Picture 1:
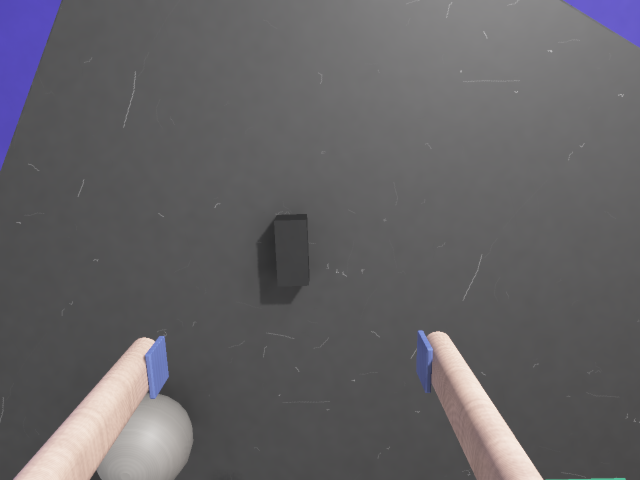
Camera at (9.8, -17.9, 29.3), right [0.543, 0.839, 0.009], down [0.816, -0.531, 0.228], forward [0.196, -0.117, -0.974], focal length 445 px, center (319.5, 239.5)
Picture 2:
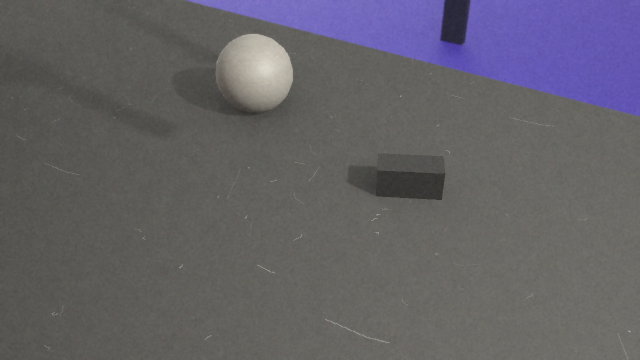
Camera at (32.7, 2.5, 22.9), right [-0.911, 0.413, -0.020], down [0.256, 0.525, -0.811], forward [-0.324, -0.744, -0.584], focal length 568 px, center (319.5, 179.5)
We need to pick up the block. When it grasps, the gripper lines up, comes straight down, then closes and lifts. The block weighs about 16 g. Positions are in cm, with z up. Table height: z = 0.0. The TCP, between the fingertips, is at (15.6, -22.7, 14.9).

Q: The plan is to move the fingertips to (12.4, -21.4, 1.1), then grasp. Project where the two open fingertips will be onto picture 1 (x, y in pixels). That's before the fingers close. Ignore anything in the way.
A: (223, 201) and (361, 199)

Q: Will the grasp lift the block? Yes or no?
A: No

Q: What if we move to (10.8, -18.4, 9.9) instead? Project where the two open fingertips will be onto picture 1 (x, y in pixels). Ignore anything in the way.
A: (216, 162) and (422, 158)
